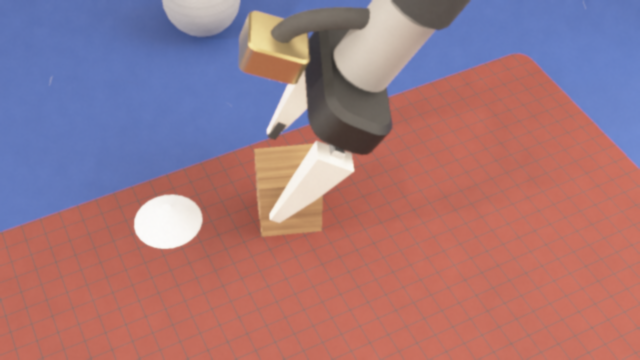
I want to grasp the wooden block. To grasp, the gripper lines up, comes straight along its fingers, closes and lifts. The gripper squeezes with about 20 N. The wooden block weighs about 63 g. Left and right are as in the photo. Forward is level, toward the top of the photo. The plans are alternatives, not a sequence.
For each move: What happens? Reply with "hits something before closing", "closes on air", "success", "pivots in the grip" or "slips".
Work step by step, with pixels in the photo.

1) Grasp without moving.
Open fingertips: (271, 139) and (273, 214)
Their height above the table: 3.4 cm
Way in: clear.
The fingers overlap it by 3.0 cm from their tips.
Width at the pads: 3.8 cm
Once gripped, the pads press on it head-on.
Weight: about 63 g
Center of mass: (288, 190)
The pads can hold that.
Answer: success

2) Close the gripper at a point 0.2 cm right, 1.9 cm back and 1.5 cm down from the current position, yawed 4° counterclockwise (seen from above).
Open fingertips: (270, 169) and (279, 247)
Their height above the table: 1.9 cm
Way in: clear.
The fingers overlap it by 4.7 cm from their tips.
Width at the pads: 3.8 cm
Once gripped, the pads press on it head-on.
Weight: about 63 g
Center of mass: (288, 190)
The pads can hold that.
Answer: success

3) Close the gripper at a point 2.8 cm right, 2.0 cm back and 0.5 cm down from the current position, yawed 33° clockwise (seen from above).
Open fingertips: (282, 235) and (333, 168)
Their height above the table: 2.9 cm
Way in: clear.
The fingers overlap it by 3.1 cm from their tips.
They meet a corner or a slope.
That's too steep for friction to hold.
Answer: slips

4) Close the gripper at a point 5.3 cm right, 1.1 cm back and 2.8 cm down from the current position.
Open fingertips: (337, 173) and (344, 249)
Their height above the table: 0.6 cm
Way in: clear.
Between the pads: nothing. They close 1.5 cm to the side of it.
Answer: closes on air

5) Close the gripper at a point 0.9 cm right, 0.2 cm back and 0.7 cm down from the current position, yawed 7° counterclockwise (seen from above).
Open fingertips: (276, 148) and (292, 222)
Their height above the table: 2.7 cm
Way in: clear.
The fingers overlap it by 3.8 cm from their tips.
Width at the pads: 3.8 cm
Once gripped, the pads press on it head-on.
Weight: about 63 g
Center of mass: (288, 190)
The pads can hold that.
Answer: success

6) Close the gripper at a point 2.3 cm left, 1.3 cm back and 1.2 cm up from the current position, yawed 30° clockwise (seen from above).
Open fingertips: (214, 214) and (265, 145)
Their height above the table: 4.5 cm
Way in: clear.
The fingers overlap it by 1.6 cm from their tips.
They meet a corner or a slope.
That's too steep for friction to hold.
Answer: slips

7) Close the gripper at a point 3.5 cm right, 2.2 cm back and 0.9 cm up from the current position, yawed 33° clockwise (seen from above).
Open fingertips: (291, 225) and (342, 157)
Their height above the table: 4.3 cm
Way in: clear.
The fingers overlap it by 1.5 cm from their tips.
They meet a corner or a slope.
That's too steep for friction to hold.
Answer: slips

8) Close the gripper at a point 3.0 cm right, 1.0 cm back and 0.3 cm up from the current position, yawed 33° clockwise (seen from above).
Open fingertips: (285, 216) and (335, 150)
Their height above the table: 3.7 cm
Way in: clear.
The fingers overlap it by 2.6 cm from their tips.
They meet a corner or a slope.
That's too steep for friction to hold.
Answer: slips
